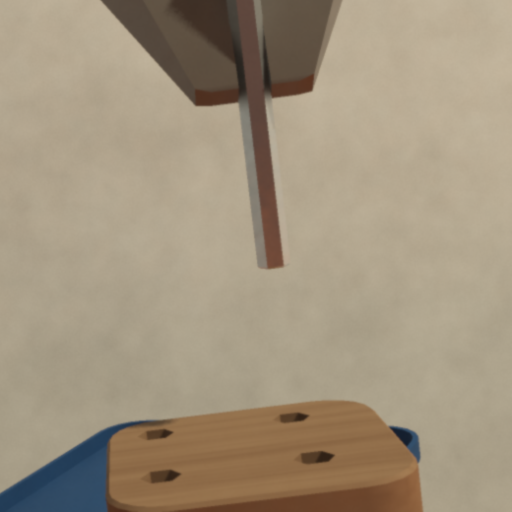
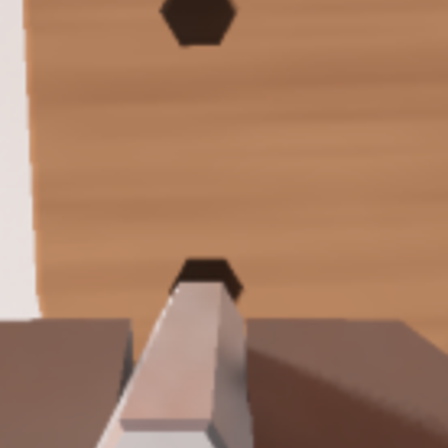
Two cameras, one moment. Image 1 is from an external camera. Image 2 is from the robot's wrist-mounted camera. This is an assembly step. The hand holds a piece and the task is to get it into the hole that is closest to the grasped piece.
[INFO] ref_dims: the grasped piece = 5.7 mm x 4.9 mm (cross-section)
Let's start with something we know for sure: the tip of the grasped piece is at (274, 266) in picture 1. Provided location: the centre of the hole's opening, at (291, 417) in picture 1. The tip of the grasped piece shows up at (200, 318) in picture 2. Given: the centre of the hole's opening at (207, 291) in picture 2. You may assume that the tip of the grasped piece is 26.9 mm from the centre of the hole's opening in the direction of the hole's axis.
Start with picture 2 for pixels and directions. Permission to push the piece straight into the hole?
Yes. It's lined up and straight, so push it straight in.
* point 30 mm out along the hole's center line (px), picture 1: (271, 248)
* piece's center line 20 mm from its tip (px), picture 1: (260, 151)
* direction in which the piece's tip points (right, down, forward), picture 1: [0.13, 0.99, 0.10]
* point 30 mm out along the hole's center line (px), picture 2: (200, 326)
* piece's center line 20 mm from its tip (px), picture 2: (194, 352)
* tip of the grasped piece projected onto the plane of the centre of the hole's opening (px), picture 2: (206, 288)
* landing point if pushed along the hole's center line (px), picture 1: (291, 418)

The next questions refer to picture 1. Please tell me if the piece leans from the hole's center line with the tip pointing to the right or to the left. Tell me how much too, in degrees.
0°
